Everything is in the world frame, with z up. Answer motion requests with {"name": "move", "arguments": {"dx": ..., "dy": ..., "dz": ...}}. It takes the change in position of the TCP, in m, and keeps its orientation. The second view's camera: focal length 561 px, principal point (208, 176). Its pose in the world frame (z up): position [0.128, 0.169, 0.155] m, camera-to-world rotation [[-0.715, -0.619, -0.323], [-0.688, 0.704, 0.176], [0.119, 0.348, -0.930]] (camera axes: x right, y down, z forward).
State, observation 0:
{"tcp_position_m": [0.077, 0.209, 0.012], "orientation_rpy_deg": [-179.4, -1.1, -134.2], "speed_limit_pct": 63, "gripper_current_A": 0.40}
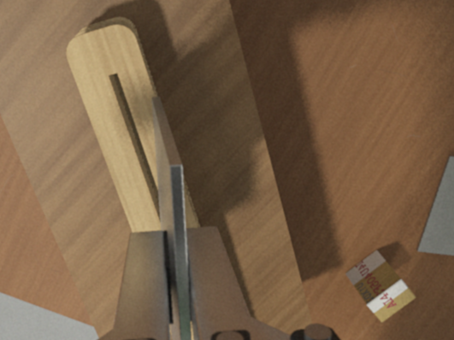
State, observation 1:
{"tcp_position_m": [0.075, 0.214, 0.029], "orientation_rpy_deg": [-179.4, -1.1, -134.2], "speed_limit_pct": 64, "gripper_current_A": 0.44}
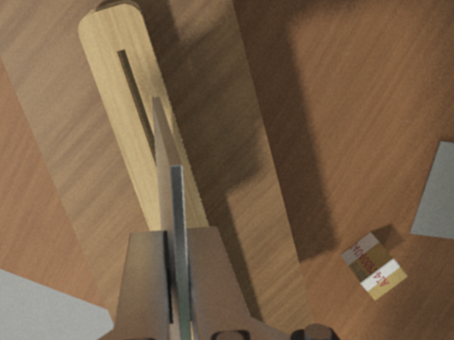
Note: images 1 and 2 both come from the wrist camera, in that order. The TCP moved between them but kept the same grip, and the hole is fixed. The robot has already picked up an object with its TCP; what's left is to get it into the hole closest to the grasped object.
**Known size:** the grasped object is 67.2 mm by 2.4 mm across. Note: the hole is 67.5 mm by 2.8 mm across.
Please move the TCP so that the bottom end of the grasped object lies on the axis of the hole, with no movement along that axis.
{"name": "move", "arguments": {"dx": 0.010, "dy": -0.008, "dz": 0.000}}
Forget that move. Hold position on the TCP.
{"name": "move", "arguments": {"dx": 0.000, "dy": 0.000, "dz": 0.000}}
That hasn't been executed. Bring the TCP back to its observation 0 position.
{"name": "move", "arguments": {"dx": 0.002, "dy": -0.005, "dz": -0.017}}
